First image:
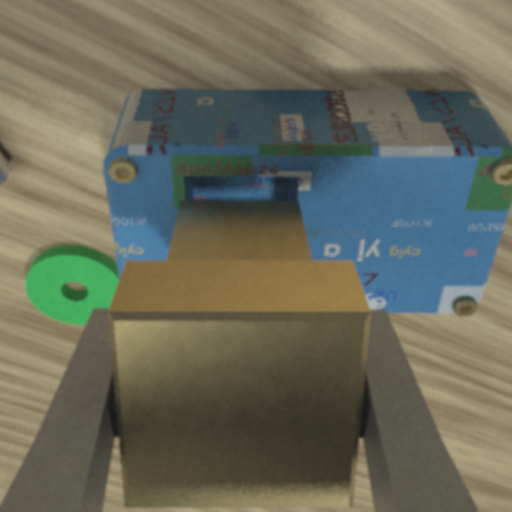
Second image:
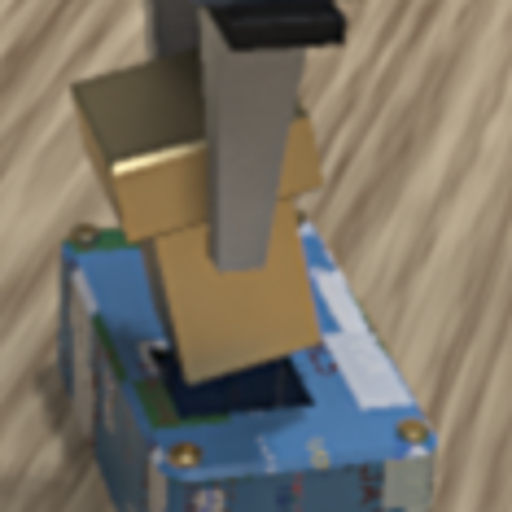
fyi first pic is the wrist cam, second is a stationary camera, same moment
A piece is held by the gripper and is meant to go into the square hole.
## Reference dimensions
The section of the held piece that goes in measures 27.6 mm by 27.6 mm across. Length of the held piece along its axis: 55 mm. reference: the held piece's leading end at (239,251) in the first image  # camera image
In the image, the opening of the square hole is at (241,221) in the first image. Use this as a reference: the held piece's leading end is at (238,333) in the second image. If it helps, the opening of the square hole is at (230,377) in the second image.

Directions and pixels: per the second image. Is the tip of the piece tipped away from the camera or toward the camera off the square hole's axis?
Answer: Away

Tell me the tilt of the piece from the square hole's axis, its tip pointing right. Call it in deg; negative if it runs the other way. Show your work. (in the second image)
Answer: Tip at (238,333)
50 mm back along its center line: (192,120)
If it were straight, that would be at (251,110)
The difference has a component of 58.9 px left
At about 5.22 px/mm, that's 58.9 / 5.22 = 11.3 mm
Its rear end leans asin(11.3 / 50) = 13° that way, so its tip points right
Answer: 13
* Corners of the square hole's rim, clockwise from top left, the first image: (183,176), (299,176), (293,262), (188,261)
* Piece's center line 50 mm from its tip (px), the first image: (239,396)
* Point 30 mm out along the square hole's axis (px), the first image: (240,309)
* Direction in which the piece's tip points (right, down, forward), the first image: [-0.01, -0.35, 0.94]
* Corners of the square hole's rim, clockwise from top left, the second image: (146,349), (279,336), (316,405), (179,419)
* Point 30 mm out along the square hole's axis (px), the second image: (238,246)
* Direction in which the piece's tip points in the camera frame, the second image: [0.11, 0.86, 0.50]
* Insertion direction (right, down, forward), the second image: [-0.11, 0.90, 0.43]
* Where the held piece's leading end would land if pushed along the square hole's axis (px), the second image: (236,377)
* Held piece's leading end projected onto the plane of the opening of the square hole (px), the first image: (239,224)

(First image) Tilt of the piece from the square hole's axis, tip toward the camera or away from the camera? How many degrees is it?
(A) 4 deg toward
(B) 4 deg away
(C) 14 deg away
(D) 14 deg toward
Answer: C

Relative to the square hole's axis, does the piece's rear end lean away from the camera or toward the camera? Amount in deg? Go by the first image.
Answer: Toward, 14 deg
